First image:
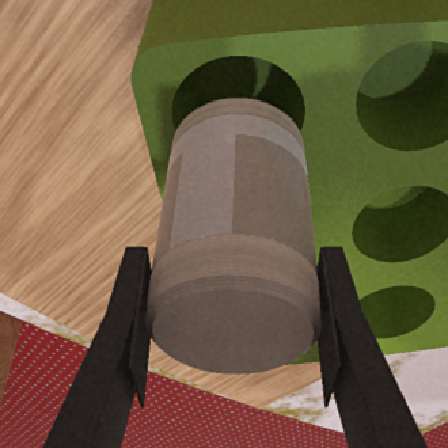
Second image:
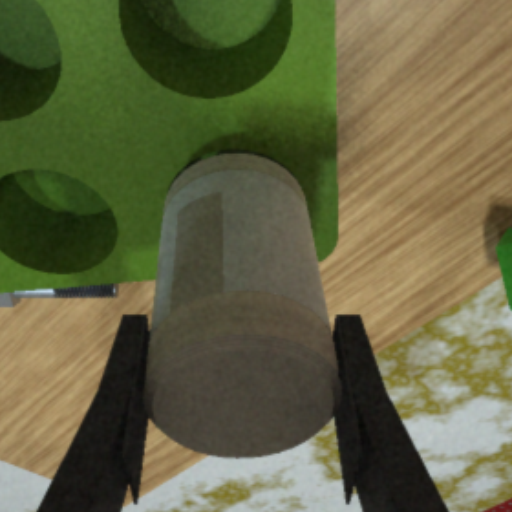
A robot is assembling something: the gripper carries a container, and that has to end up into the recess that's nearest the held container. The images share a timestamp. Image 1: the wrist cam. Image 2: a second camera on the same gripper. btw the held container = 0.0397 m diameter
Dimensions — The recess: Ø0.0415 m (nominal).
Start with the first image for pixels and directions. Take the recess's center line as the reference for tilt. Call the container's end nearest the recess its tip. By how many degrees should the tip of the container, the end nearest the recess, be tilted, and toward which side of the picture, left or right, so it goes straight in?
2° to the left
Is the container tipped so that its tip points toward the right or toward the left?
Its tip points toward the right.
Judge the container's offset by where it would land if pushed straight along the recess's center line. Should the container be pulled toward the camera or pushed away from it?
pulled
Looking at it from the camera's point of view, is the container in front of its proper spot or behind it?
behind
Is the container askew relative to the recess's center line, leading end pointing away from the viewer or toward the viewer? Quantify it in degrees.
Toward, 1°
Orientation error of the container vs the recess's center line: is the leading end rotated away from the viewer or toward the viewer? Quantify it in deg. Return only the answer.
Toward, 1°
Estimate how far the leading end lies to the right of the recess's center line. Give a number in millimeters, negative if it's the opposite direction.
-0.3
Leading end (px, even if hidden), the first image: (238, 148)
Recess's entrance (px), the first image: (238, 114)
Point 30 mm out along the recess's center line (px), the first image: (239, 177)
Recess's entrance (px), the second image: (234, 208)
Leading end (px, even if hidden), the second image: (235, 210)
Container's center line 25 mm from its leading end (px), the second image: (237, 270)
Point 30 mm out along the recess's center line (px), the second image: (234, 278)
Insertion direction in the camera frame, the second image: [0.00, -0.65, 0.76]
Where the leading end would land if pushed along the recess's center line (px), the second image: (235, 191)
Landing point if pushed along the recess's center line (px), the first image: (238, 131)
